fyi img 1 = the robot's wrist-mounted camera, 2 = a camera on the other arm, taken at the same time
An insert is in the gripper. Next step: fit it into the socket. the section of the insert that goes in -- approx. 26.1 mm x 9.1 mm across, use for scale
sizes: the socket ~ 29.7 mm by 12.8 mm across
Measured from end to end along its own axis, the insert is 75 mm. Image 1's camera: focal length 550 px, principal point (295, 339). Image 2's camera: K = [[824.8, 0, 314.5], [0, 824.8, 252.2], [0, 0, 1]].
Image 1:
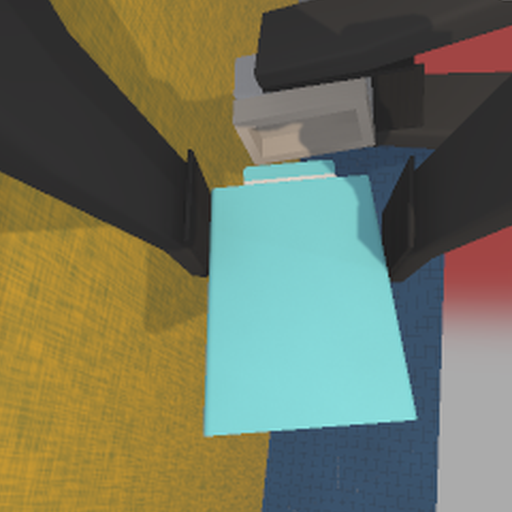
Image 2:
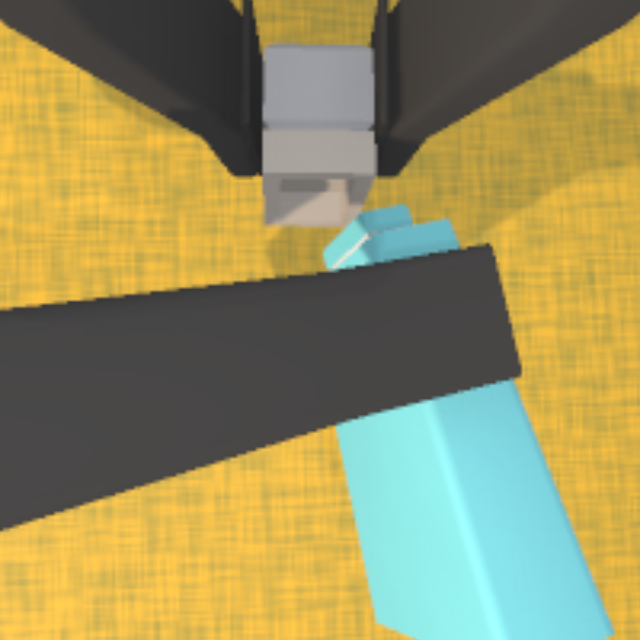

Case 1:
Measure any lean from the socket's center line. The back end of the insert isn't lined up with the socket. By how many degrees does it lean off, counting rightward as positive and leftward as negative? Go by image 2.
+14.8°
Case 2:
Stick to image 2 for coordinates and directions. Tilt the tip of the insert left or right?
Right
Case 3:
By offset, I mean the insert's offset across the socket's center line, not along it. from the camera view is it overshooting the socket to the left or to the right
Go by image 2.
to the right
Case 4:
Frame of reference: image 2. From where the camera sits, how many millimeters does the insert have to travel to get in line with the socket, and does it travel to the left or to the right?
9.0 mm, to the left
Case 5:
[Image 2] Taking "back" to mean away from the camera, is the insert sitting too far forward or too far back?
too far back
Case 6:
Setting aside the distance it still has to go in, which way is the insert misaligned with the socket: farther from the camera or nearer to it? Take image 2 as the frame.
Farther
